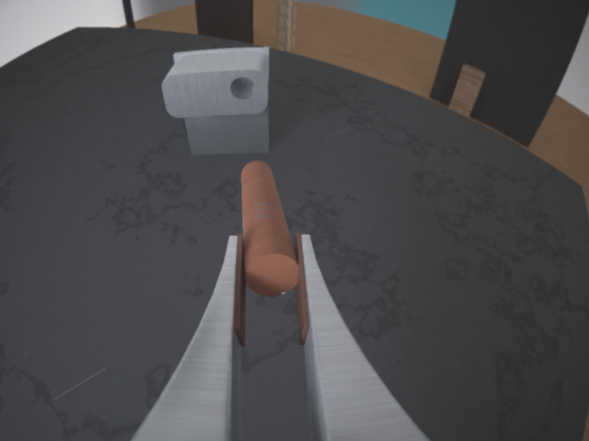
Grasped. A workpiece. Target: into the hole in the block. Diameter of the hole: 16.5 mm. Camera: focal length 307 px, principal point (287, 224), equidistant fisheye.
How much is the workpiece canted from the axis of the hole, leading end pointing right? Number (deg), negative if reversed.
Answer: -2
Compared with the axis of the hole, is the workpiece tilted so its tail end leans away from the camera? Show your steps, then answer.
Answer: If it were straight, the workpiece would be seen about 42° from end-on
It's seen about 21° from end-on
Its tail end leans 42 - 21 = 21° toward the camera, so its leading end points away from the camera
=> no
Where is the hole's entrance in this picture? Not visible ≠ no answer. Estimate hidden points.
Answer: (242, 88)
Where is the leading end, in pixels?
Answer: (256, 175)
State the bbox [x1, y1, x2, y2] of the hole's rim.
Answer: [230, 77, 255, 99]
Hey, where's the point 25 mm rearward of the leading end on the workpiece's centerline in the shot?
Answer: (260, 200)
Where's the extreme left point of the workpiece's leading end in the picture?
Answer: (241, 174)
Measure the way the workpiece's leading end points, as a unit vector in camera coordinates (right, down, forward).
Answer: [-0.14, -0.50, 0.86]
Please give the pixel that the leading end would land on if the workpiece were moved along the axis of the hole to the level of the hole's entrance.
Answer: (260, 87)
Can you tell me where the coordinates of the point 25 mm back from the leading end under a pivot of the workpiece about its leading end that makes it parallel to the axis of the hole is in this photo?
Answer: (255, 220)
